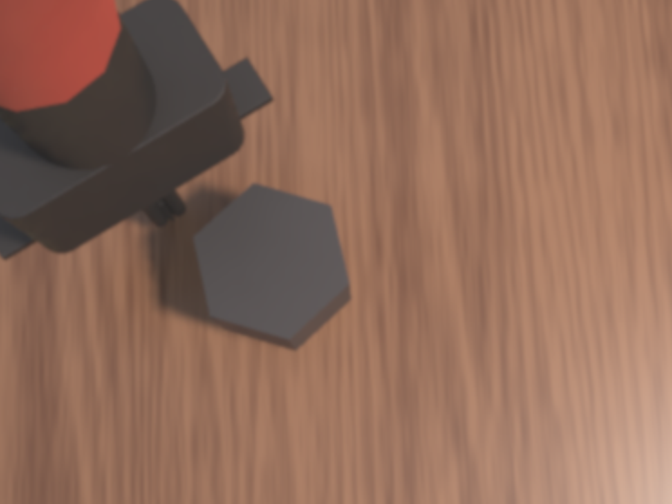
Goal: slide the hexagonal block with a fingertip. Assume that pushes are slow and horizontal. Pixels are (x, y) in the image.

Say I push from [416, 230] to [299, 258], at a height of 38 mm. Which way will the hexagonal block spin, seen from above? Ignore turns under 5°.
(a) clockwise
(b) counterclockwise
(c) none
c
